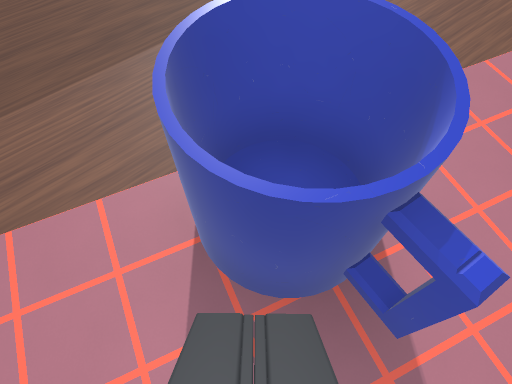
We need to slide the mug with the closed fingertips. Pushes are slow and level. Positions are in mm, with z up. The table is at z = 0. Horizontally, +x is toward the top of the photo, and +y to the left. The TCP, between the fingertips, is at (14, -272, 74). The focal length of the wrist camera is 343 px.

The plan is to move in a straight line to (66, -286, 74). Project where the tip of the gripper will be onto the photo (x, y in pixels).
(305, 151)

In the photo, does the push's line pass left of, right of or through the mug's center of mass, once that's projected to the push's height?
Through it

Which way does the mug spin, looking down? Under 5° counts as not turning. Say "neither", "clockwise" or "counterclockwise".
neither

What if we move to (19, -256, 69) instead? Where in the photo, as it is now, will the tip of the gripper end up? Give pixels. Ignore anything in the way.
(182, 336)

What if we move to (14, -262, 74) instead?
(204, 360)

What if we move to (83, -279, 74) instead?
(277, 104)

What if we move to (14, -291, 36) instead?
(319, 371)
